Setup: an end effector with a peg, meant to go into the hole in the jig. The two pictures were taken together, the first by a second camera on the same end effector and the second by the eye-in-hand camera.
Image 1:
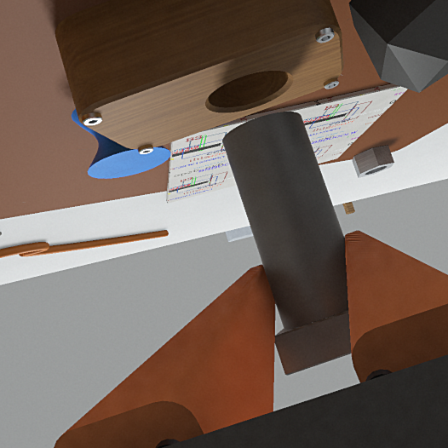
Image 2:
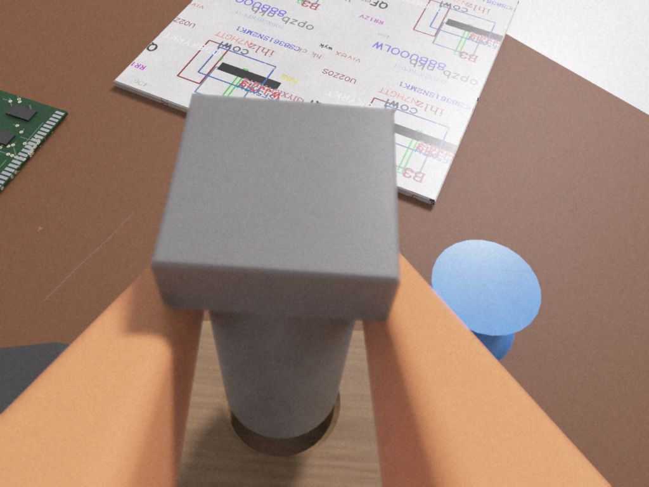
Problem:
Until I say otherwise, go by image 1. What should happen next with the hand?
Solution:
It's lined up and straight, so push it straight in.
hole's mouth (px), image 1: (249, 93)
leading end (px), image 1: (262, 129)
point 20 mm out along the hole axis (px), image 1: (268, 149)
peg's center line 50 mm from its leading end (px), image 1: (312, 277)
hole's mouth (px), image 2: (281, 400)
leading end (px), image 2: (282, 380)
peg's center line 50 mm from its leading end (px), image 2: (284, 269)
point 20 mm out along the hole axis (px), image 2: (282, 369)
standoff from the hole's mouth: 13.1 mm
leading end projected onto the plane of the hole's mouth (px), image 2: (281, 399)
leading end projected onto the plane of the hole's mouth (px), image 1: (250, 93)
